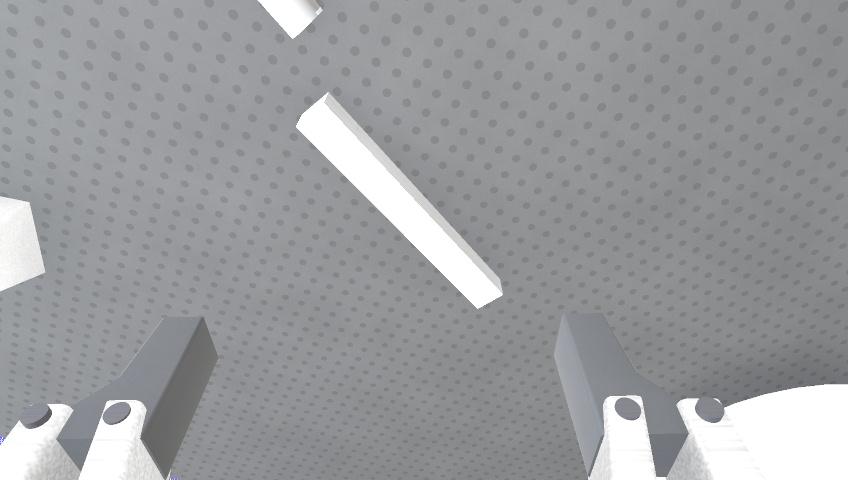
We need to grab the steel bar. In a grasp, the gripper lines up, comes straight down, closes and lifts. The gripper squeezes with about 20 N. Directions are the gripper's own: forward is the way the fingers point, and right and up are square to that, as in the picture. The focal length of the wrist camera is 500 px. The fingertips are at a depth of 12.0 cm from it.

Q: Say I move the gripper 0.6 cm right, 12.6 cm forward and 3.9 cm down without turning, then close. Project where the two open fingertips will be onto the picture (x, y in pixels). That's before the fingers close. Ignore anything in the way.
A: [332, 201] and [501, 200]

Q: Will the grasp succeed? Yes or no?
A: Yes
